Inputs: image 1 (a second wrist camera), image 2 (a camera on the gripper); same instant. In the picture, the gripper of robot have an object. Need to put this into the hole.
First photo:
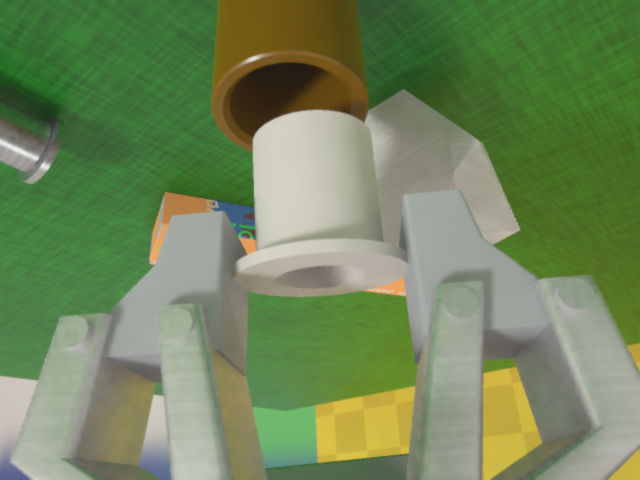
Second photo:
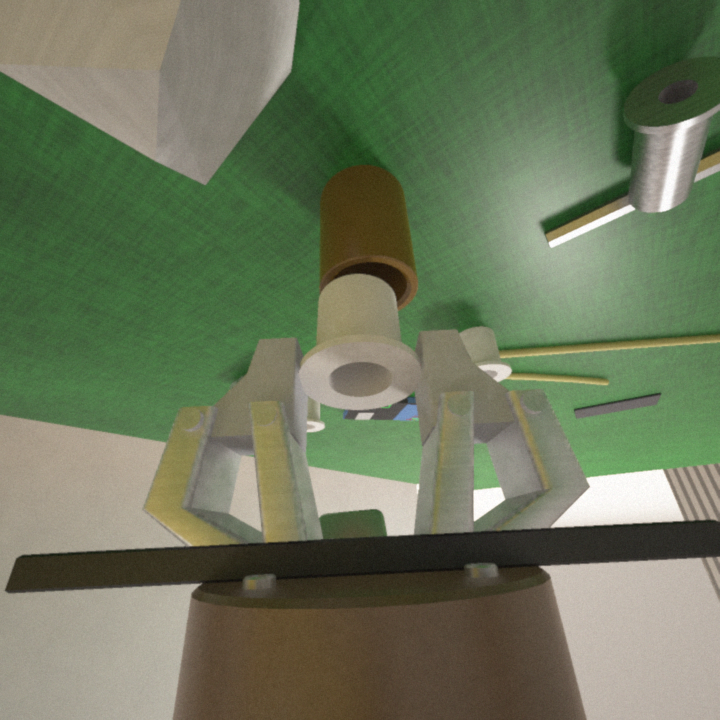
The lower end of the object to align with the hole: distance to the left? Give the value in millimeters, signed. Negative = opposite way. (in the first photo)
3.8

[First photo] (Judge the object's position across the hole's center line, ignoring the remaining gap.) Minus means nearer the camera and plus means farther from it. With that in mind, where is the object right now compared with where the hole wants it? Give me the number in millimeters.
+1.6 mm

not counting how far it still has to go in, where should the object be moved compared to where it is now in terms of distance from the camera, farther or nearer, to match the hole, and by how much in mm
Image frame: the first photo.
nearer, 1.6 mm

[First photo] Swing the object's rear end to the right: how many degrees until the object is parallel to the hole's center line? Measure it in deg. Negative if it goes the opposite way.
-1

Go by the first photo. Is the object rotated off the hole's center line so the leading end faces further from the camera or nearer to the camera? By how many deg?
9° nearer

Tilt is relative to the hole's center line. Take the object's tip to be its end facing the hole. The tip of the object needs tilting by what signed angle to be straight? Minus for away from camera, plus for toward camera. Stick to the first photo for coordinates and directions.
-9°
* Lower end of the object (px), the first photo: [312, 143]
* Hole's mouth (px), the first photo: [290, 113]
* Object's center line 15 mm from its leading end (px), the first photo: [317, 218]
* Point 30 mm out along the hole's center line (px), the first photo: [294, 256]
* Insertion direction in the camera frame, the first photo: [-0.05, -0.89, 0.46]
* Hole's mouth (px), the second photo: [368, 292]
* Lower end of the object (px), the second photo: [357, 304]
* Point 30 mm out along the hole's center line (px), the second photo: [375, 384]
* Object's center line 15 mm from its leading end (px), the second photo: [359, 345]
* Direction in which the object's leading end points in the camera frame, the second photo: [-0.03, -0.81, 0.59]
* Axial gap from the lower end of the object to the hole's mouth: 5.9 mm
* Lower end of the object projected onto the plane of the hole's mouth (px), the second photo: [356, 288]
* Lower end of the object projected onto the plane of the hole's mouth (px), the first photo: [311, 118]

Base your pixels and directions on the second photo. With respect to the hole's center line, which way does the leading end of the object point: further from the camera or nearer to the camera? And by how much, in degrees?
9° further
